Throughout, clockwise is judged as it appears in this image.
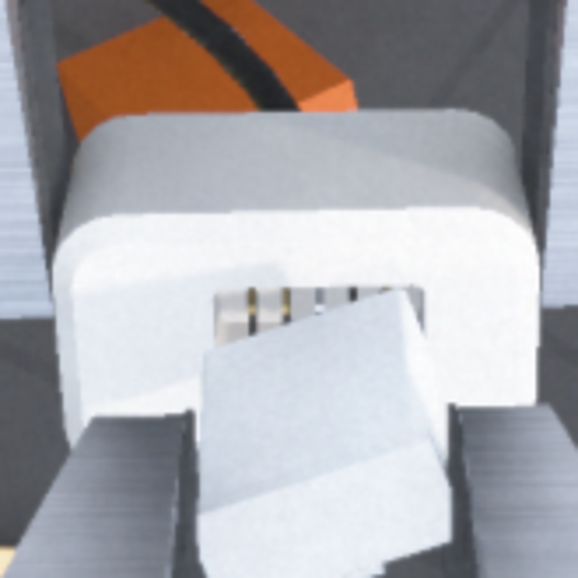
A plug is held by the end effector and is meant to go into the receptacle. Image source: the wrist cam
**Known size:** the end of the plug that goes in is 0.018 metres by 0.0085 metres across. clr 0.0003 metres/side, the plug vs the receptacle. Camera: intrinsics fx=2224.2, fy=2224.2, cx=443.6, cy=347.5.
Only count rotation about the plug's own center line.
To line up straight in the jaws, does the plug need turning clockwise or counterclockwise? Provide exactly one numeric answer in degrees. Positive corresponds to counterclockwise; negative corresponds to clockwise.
-19
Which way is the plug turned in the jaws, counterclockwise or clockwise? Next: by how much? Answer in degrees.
counterclockwise, 19 degrees
